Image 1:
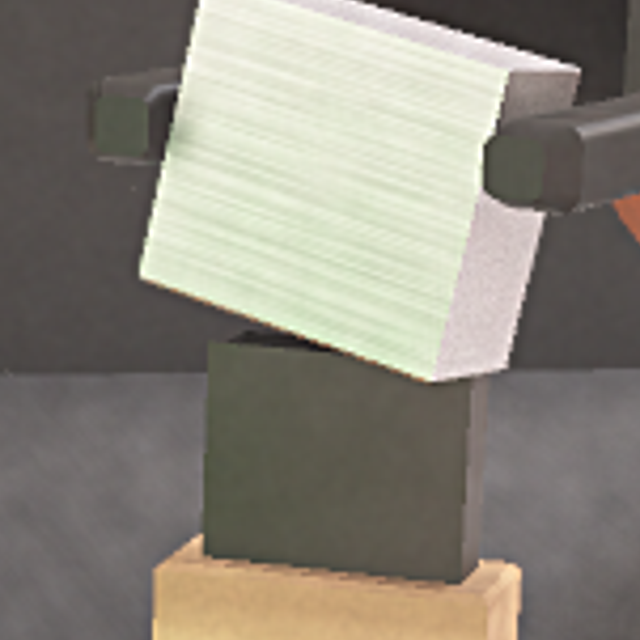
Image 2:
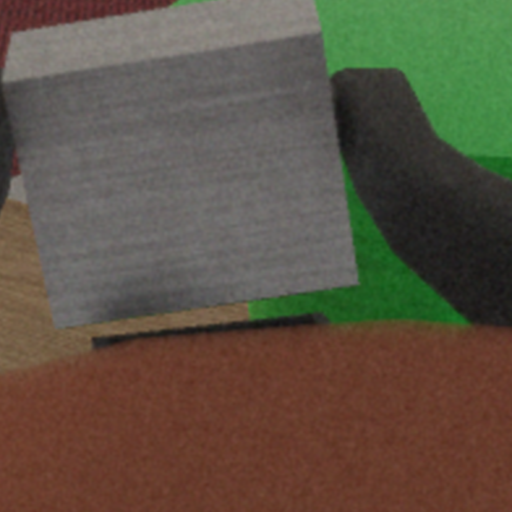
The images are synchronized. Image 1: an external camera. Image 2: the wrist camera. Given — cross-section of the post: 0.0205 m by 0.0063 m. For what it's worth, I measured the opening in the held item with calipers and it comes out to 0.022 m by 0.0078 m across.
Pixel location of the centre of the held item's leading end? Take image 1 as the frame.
(320, 325)

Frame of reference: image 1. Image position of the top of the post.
(349, 346)

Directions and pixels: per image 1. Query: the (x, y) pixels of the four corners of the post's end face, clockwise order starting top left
(208, 341), (232, 328), (490, 351), (472, 365)

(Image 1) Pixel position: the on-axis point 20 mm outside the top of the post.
(362, 82)

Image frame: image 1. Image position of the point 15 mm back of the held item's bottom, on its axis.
(366, 128)

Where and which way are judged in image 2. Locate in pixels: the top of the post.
(220, 340)

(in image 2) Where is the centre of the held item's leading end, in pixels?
(204, 277)

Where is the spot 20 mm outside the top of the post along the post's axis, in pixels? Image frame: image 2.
(225, 114)

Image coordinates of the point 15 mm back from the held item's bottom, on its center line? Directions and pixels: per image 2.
(175, 119)

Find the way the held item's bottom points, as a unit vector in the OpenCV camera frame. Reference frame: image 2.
[0.18, 0.92, 0.36]

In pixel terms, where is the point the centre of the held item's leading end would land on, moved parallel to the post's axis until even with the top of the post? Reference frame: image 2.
(203, 305)

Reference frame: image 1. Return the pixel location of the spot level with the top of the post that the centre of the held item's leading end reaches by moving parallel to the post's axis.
(318, 360)

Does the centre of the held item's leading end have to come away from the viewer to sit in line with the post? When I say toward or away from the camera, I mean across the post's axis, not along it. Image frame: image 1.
yes

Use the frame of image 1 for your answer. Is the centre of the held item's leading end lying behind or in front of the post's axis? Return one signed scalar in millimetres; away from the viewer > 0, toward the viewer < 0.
-6.4

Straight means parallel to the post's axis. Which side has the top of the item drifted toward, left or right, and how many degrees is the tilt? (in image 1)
Right, 11°

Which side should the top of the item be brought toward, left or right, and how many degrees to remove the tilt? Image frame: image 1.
Left, 11°

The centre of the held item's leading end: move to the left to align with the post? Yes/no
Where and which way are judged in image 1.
no

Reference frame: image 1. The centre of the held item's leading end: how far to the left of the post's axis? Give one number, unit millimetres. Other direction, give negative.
+2.3

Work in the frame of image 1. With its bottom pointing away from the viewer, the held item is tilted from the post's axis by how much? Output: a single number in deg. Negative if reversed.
+2

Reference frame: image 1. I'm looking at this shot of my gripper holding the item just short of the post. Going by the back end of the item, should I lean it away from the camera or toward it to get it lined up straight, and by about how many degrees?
Away from the camera, 2°

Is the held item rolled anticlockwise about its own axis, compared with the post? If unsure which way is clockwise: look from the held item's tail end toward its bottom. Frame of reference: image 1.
no

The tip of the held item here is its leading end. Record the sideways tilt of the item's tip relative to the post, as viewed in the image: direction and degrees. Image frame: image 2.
Right, 10°

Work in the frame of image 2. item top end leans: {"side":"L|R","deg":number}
{"side":"L","deg":10}

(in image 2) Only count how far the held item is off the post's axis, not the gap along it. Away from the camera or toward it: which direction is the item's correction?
Toward the camera.
